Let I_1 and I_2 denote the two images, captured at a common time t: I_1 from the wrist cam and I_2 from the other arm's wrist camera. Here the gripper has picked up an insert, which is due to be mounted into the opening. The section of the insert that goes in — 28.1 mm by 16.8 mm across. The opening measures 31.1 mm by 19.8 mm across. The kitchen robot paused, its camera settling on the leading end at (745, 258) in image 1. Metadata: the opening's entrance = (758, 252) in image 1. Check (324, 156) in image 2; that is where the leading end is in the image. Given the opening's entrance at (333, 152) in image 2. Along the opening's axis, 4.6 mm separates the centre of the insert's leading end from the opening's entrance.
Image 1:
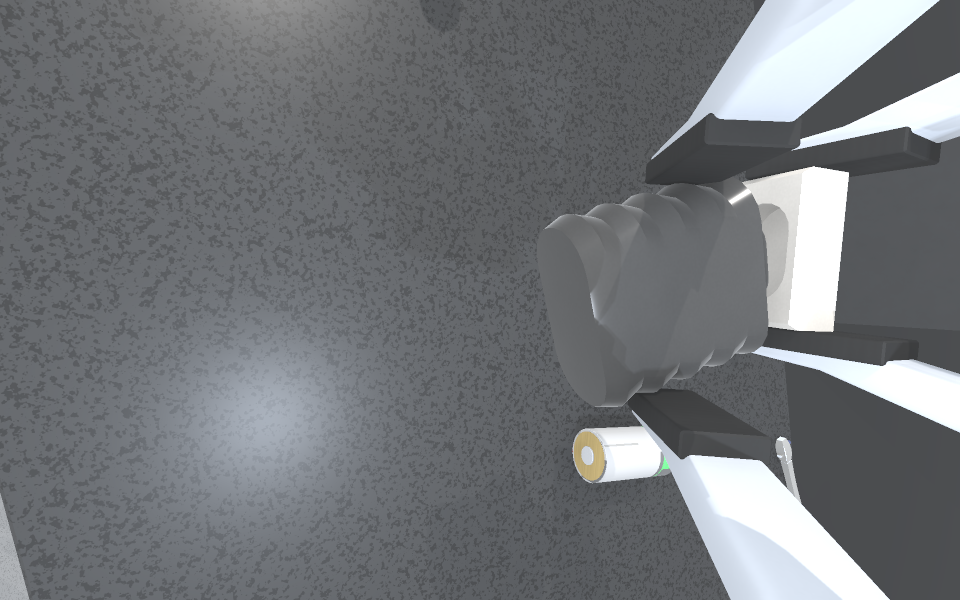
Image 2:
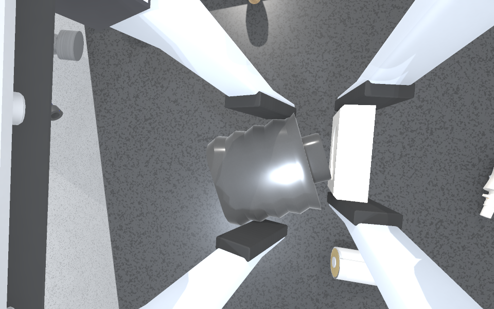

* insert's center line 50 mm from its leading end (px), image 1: (611, 304)
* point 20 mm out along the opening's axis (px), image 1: (707, 247)
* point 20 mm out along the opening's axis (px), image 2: (297, 150)
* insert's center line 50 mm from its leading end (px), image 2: (244, 176)
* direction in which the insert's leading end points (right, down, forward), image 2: [0.93, -0.26, -0.25]
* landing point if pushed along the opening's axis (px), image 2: (333, 156)
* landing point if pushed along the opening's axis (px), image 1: (756, 259)
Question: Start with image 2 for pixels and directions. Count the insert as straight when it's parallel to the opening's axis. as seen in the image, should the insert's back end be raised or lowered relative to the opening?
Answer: it should be raised.
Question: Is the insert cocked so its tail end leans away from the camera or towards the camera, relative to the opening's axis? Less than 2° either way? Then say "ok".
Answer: ok
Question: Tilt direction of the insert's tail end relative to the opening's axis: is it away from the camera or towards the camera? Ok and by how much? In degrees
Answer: away, 1°
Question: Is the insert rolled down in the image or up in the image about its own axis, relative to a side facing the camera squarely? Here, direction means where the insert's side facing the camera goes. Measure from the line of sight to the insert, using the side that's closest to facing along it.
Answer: down
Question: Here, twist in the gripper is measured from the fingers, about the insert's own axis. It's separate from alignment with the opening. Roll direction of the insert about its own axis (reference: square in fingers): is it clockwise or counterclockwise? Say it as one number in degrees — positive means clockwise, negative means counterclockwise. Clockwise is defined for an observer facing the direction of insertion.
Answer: 7
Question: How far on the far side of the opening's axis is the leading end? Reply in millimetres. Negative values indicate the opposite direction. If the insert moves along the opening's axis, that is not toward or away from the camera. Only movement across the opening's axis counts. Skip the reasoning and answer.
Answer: 0
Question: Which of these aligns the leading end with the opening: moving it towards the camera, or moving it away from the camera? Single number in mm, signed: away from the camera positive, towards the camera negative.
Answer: 0
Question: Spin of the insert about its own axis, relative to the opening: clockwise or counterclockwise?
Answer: clockwise
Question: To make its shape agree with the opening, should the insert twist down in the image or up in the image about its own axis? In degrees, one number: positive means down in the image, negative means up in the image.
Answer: -7
